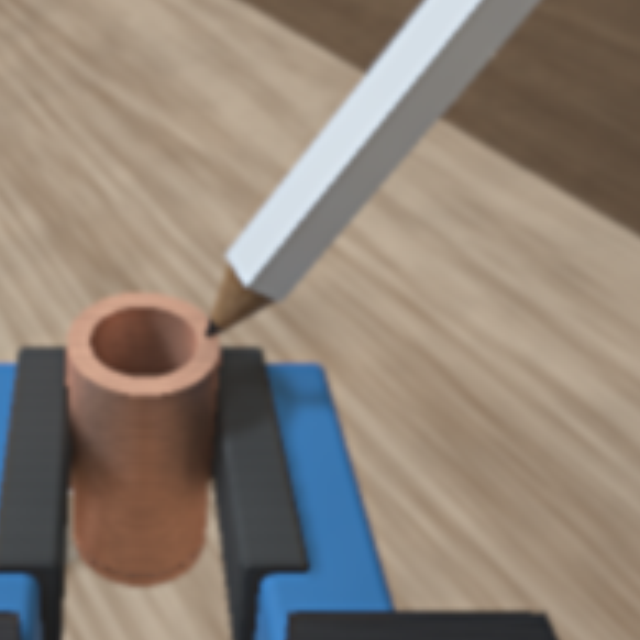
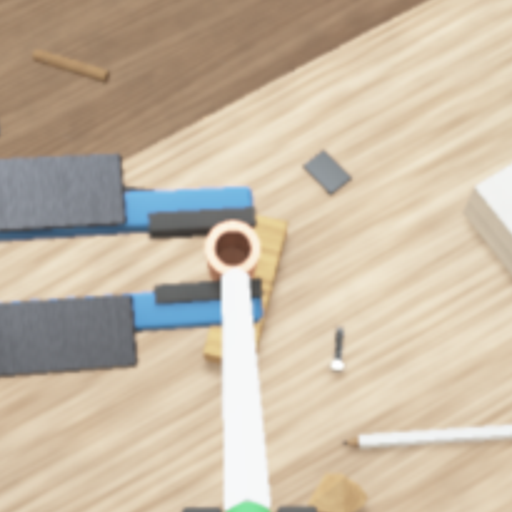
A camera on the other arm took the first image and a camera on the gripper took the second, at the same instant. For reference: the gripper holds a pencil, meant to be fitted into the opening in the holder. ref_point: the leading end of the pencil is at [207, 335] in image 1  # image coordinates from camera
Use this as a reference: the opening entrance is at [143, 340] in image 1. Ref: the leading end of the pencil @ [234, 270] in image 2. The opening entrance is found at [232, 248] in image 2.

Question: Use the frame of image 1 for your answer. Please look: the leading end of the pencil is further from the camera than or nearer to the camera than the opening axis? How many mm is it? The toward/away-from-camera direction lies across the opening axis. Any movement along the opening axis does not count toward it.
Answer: Further, 0.6 mm

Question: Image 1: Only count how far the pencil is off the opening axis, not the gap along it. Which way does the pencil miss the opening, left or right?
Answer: right

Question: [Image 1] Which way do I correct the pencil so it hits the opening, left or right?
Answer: left
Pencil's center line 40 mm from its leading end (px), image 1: [442, 49]

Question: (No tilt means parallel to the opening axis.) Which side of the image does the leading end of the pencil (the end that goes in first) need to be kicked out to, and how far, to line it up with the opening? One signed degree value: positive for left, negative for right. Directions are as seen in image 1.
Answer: -28.9°
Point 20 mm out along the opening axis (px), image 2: [233, 234]
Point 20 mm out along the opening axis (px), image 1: [146, 187]
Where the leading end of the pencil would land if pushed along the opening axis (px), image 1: [207, 340]
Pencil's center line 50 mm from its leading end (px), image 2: [238, 334]
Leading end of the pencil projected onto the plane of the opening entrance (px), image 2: [234, 270]

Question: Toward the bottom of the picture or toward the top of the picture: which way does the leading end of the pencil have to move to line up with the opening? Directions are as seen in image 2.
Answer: Up

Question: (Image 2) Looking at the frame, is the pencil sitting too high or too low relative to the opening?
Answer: Too low
